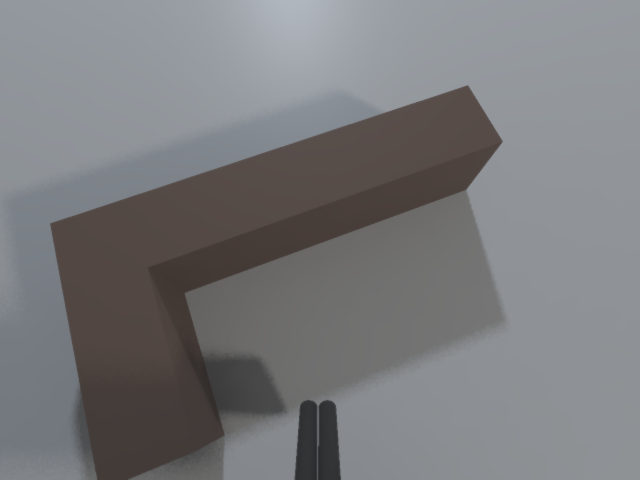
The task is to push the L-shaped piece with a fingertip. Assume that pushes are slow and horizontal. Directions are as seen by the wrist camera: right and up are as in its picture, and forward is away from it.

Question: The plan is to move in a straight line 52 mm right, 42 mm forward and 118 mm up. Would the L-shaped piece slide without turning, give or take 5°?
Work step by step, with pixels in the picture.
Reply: The push goes from (318, 423) to (452, 71).
In the picture, it goes mostly up.
The center of mass is at (255, 244).
The push's line passes right of the center of mass.
Pushing up, right of the center of mass, turns it counterclockwise.
Answer: No.

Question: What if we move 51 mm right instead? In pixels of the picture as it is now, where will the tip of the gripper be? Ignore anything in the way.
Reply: (496, 423)

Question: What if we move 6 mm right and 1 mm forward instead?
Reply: (339, 421)
